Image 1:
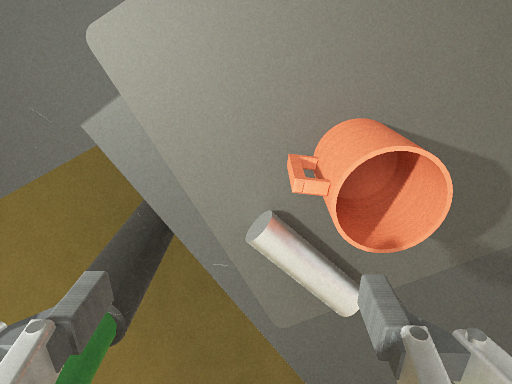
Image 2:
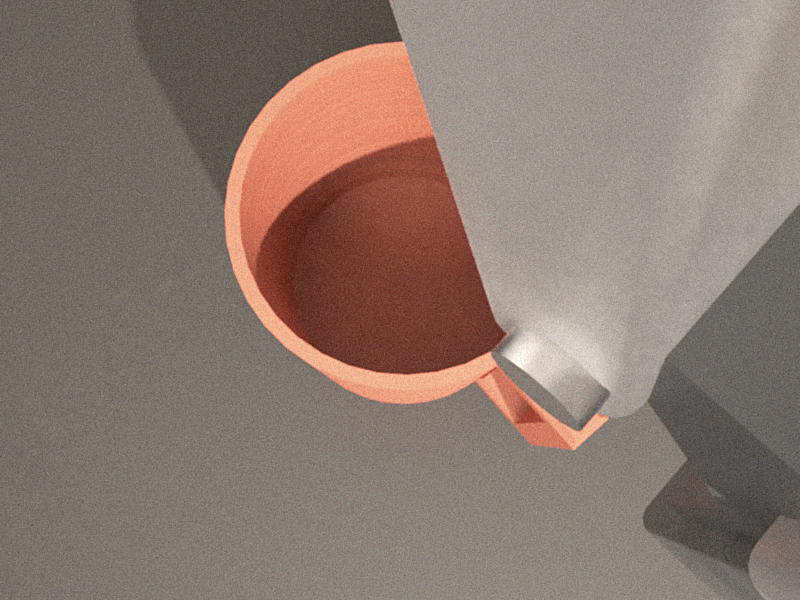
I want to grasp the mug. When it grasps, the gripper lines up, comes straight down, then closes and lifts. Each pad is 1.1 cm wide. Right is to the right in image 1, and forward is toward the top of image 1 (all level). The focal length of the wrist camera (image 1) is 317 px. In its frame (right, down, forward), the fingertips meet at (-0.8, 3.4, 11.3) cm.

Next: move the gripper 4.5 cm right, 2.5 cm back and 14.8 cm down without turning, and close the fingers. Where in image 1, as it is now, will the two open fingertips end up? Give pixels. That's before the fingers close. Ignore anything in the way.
(252, 189) and (361, 190)

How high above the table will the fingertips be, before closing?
7.5 cm

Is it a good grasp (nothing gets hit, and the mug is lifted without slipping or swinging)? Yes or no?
Yes

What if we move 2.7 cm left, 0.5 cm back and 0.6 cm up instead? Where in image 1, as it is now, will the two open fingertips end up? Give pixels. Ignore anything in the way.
(29, 308) and (281, 312)

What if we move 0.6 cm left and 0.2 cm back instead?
(95, 289) and (340, 292)

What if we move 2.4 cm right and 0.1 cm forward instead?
(178, 285) and (428, 288)

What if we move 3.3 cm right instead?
(203, 287) and (453, 290)

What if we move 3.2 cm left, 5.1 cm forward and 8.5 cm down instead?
(105, 103) and (268, 104)

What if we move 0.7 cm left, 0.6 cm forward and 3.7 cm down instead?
(129, 219) and (323, 221)
